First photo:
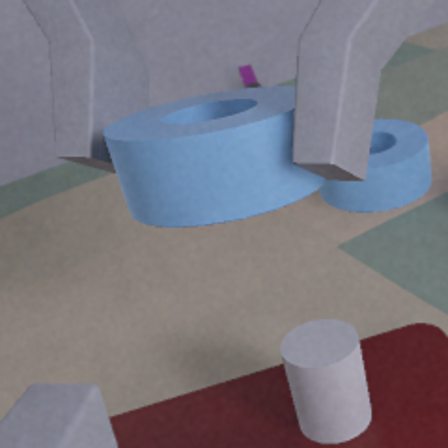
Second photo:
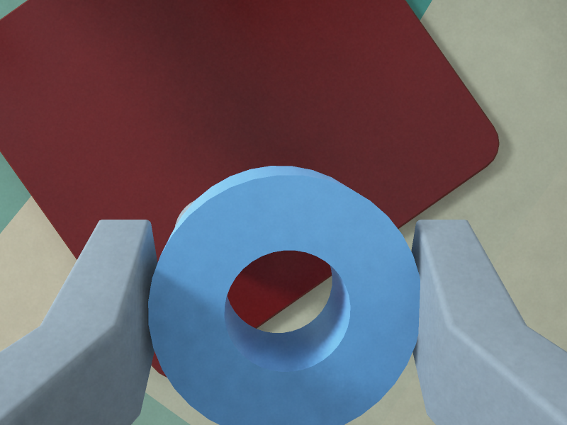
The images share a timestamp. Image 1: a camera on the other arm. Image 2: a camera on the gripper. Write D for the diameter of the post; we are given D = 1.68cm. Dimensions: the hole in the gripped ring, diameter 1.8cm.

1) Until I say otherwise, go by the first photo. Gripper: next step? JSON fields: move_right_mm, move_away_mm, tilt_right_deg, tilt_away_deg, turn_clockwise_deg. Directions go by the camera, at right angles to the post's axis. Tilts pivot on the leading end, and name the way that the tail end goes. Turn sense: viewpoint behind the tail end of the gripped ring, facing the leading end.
{"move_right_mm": 10.2, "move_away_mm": -12.9, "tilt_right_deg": 0, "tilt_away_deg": -10, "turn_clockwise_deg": 0}
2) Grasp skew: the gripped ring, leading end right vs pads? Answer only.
Yes
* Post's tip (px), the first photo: (319, 342)
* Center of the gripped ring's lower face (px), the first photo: (231, 191)
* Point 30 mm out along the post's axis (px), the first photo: (292, 217)
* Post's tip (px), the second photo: (212, 234)
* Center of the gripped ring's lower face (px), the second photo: (279, 281)
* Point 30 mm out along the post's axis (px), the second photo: (190, 242)
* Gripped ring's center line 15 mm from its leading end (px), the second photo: (287, 310)
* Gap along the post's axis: 31.4 mm
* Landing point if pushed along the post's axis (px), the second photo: (280, 263)
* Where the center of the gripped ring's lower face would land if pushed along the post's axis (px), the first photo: (265, 319)
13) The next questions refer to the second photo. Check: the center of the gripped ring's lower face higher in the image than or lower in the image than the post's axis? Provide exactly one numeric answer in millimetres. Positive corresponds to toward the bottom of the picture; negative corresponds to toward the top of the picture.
6.6
